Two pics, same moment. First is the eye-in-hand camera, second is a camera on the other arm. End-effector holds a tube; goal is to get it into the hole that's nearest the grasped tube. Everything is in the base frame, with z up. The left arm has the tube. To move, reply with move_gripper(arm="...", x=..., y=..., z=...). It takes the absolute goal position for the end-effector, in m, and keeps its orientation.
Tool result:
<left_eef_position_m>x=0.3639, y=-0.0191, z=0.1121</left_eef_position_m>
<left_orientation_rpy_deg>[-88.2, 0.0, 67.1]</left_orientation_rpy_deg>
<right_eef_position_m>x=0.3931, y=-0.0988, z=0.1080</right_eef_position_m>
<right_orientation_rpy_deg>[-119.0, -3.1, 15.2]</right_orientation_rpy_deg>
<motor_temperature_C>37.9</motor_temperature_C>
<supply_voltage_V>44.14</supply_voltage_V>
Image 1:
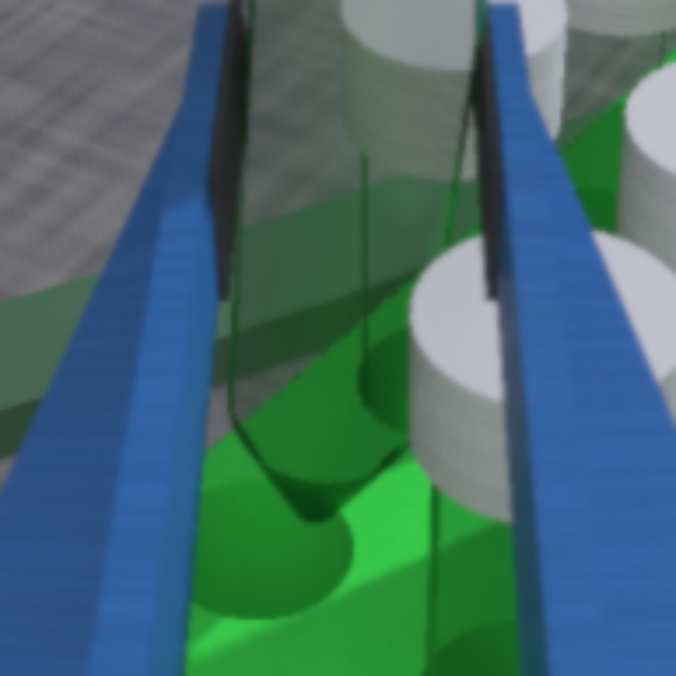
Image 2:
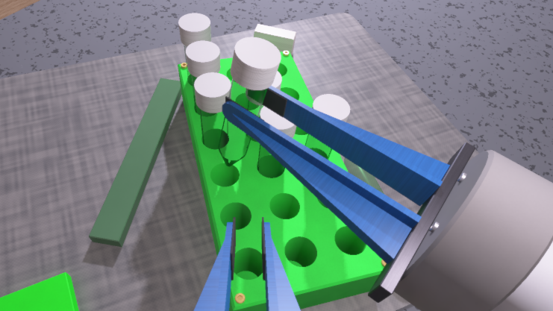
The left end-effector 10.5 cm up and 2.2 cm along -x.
move_gripper(arm="left", x=0.3419, y=-0.0191, z=0.2171)
